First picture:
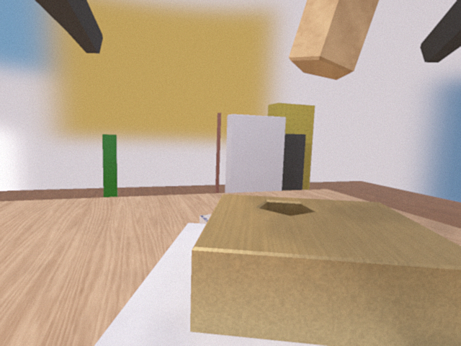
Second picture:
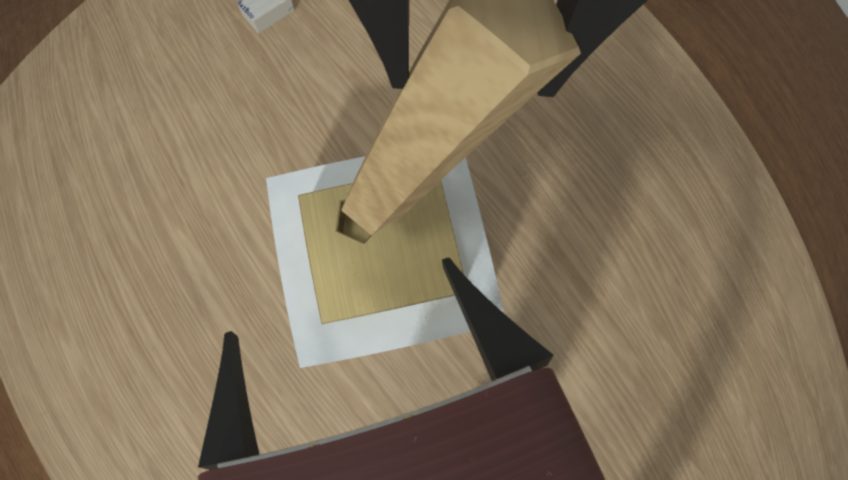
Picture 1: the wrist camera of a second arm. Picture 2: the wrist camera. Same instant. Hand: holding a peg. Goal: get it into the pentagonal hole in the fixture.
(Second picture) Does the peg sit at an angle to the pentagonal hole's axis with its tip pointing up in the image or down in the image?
down
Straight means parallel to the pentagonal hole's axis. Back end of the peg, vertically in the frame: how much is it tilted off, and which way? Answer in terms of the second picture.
4°, up
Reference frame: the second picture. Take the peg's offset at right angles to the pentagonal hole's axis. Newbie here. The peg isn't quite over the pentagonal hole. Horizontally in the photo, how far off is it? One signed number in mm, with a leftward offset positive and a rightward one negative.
-11.6 mm
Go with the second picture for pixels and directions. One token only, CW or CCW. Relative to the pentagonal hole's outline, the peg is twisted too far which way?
CW
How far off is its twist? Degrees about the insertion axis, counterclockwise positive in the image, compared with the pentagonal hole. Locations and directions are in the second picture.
-14
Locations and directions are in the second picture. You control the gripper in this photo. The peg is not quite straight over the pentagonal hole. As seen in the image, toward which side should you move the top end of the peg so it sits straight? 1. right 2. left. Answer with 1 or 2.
2
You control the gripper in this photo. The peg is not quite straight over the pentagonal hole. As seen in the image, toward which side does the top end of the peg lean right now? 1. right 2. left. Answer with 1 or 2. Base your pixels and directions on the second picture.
1
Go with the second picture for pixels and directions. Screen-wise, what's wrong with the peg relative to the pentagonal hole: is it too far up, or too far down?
It's too far down on the screen.
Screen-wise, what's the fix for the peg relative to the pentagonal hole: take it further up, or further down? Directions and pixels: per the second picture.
Take it further up on the screen.
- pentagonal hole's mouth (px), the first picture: (286, 206)
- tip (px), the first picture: (319, 69)
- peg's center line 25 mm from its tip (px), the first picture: (338, 12)
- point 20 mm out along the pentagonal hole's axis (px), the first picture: (288, 167)
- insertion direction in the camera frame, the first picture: [-0.03, 0.99, 0.12]
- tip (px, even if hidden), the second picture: (372, 204)
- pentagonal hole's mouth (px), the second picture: (358, 217)
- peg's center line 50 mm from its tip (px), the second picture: (403, 161)
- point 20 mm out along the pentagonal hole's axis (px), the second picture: (356, 210)
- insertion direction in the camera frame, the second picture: [-0.08, 0.16, 0.98]
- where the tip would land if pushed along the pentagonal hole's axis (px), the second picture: (377, 230)
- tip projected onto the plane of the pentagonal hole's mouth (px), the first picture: (309, 213)
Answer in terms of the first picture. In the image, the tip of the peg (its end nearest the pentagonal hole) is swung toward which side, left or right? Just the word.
left
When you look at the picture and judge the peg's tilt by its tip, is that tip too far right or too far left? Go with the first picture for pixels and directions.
The tip is too far left.
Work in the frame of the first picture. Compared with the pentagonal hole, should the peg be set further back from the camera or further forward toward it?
Further back
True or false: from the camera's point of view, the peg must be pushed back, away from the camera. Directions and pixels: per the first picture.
True
